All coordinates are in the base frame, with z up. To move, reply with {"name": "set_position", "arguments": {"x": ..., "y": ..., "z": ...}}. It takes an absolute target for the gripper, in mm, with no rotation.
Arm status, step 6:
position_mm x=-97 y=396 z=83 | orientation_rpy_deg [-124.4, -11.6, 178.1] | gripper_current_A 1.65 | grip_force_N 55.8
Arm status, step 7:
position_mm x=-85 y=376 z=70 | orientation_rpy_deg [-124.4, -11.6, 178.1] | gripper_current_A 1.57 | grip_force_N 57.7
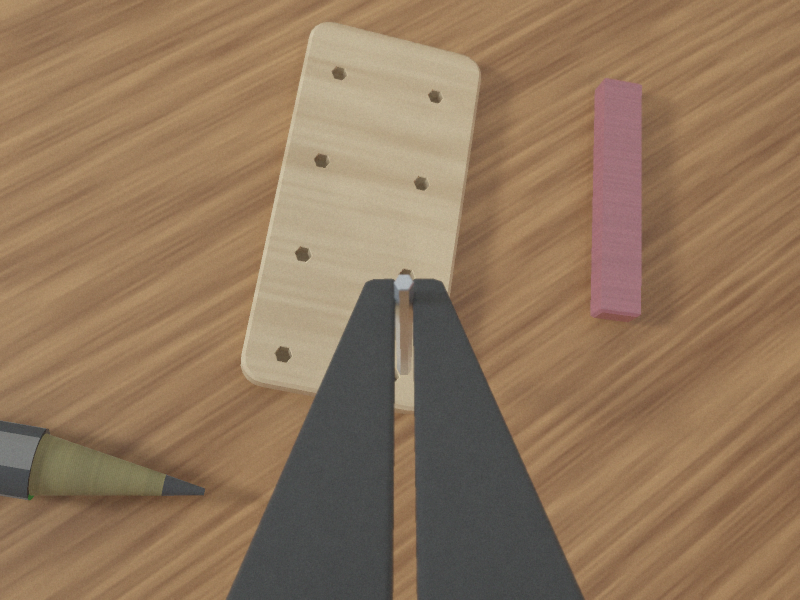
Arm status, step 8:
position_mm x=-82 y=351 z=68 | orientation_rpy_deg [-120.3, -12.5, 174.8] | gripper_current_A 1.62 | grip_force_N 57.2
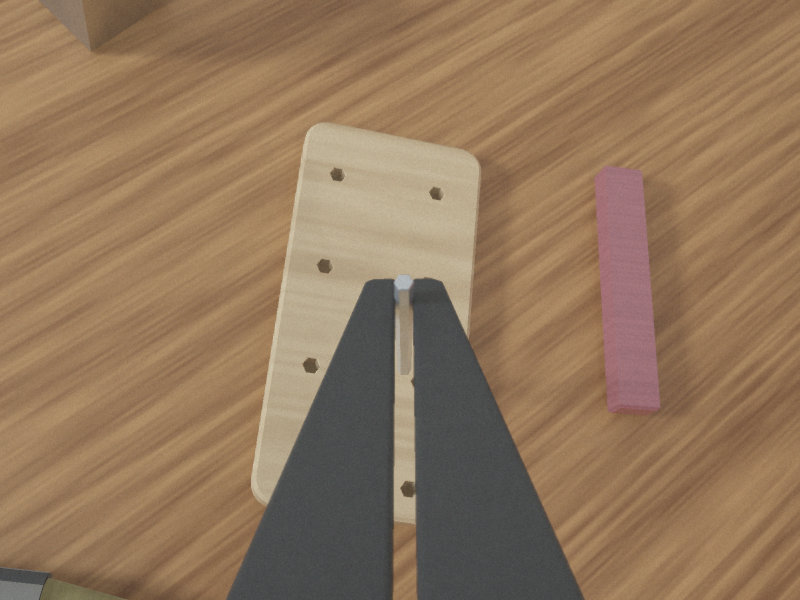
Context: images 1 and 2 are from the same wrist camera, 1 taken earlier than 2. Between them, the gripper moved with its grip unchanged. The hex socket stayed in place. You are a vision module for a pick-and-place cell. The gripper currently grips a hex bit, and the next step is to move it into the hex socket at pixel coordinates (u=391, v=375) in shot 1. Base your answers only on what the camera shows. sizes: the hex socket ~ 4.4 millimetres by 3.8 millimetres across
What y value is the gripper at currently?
351
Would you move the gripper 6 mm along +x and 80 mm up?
{"name": "set_position", "arguments": {"x": -76, "y": 351, "z": 148}}
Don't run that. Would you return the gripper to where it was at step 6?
{"name": "set_position", "arguments": {"x": -97, "y": 396, "z": 83}}
